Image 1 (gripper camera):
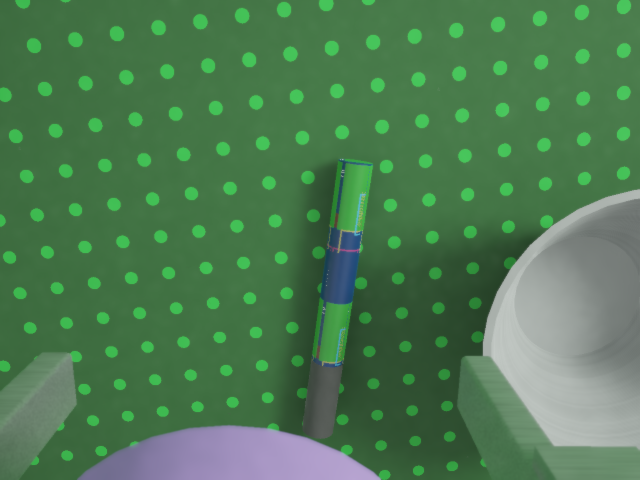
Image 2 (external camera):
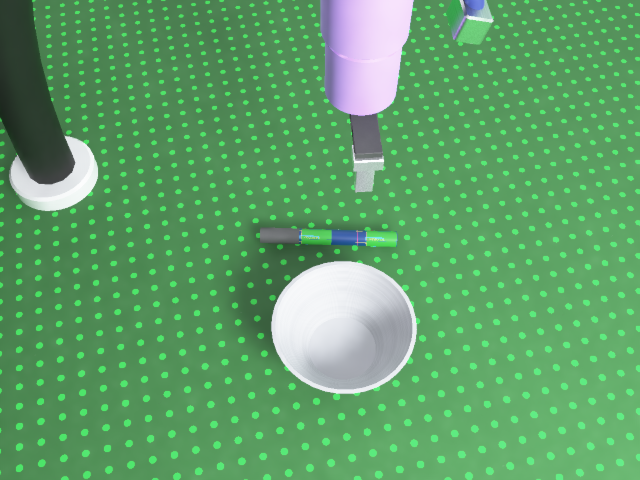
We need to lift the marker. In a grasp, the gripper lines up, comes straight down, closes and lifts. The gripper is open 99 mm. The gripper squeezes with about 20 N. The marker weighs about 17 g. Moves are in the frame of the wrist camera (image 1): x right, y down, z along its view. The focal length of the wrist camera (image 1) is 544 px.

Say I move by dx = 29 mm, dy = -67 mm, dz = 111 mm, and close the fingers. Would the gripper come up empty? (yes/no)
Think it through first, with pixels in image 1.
Open fingertips: (247, 171) and (459, 175)
Their height above the table: 6 mm
Way in: clear.
The fingers overlap it by 11 mm from their tips.
Width at the pads: 16 mm
Once gripped, the pads press on it head-on.
Weight: about 17 g
Center of mass: (335, 304), 65 mm horizontally from the middle of where it's gripped
The pads can hold that.
Answer: no
